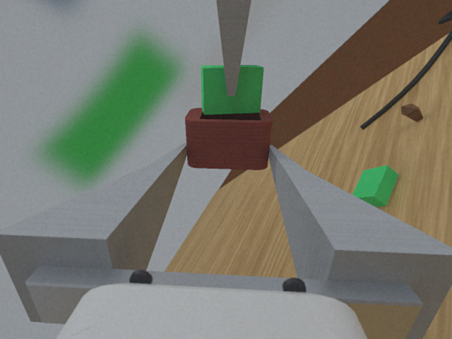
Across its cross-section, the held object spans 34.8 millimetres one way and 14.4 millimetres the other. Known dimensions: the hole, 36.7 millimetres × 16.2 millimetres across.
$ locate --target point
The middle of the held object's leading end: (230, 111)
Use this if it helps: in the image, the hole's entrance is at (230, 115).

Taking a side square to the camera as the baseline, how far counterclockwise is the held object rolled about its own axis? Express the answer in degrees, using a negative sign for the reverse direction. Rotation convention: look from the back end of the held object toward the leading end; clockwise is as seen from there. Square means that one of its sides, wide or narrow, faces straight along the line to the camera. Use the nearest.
11
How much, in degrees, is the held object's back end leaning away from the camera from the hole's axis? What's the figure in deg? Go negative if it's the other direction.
0
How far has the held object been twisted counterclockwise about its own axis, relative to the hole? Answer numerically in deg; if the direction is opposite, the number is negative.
12
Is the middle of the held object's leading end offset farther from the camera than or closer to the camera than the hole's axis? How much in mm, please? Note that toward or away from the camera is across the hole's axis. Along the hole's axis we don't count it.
Hard to tell from this view: probably between 1.0 mm closer and 9.0 mm farther. I'd look again from closer, or from another side.
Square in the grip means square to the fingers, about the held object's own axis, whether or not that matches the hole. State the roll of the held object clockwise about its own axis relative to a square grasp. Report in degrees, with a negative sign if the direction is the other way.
-12
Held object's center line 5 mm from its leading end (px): (230, 103)
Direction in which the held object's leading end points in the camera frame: [0.00, 0.89, 0.46]
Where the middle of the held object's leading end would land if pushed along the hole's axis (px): (230, 113)
